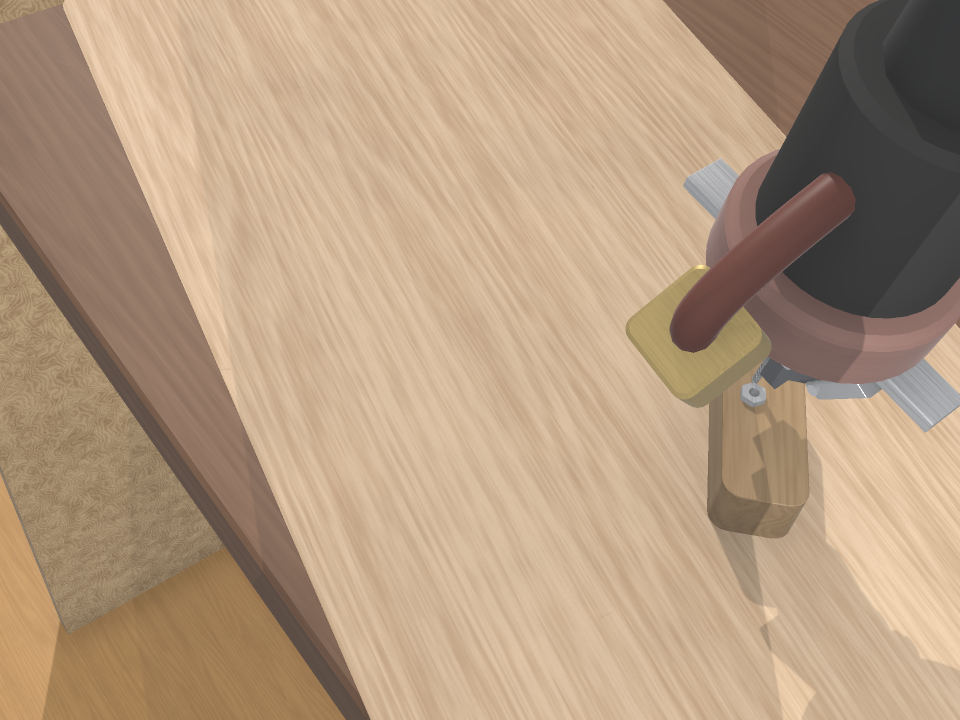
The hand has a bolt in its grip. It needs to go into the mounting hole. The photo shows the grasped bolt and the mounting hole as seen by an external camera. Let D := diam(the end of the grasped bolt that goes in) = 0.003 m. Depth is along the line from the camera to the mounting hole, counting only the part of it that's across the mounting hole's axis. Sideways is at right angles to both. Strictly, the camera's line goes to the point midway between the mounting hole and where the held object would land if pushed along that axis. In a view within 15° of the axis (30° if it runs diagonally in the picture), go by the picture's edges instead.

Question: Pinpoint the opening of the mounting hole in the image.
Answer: (754, 392)

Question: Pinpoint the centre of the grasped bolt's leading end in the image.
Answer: (755, 380)

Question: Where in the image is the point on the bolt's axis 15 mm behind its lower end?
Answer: (768, 360)

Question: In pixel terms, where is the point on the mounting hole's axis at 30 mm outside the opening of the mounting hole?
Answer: (776, 342)

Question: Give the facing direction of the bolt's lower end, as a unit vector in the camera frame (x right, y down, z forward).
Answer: [-0.14, 0.51, 0.85]

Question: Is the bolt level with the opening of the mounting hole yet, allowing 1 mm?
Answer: Yes

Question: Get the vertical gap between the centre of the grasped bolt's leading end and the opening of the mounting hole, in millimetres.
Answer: 0.3 mm

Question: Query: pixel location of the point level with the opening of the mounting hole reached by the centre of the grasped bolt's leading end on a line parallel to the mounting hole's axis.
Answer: (754, 380)

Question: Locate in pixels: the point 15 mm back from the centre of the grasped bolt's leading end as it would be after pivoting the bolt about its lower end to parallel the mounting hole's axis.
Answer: (766, 355)

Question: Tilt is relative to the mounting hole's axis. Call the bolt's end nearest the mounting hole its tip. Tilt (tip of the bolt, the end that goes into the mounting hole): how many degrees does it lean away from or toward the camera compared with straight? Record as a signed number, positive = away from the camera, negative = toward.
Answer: 5°

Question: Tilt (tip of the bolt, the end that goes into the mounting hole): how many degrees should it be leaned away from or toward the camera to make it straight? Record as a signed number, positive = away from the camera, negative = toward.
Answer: -5°

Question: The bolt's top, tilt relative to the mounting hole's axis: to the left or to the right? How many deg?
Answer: Right, 6°

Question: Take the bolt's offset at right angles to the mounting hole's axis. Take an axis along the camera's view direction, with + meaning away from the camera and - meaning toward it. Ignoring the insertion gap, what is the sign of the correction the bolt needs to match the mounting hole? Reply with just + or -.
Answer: -

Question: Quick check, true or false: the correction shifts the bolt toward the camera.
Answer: True
